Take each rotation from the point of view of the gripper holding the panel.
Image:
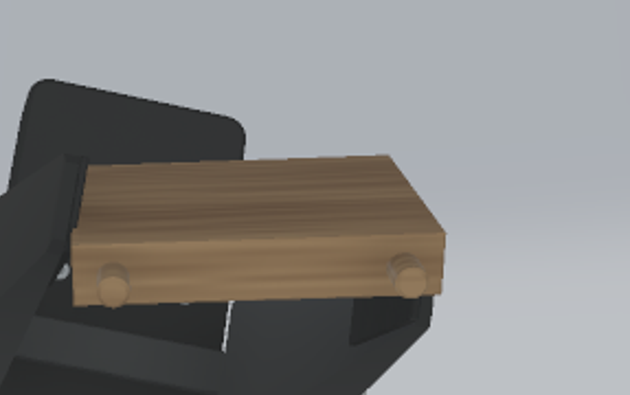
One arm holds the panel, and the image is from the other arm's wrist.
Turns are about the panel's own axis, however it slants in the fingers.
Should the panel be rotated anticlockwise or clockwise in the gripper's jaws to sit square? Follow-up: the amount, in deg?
Anticlockwise, 15°
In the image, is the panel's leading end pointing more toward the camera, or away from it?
Toward
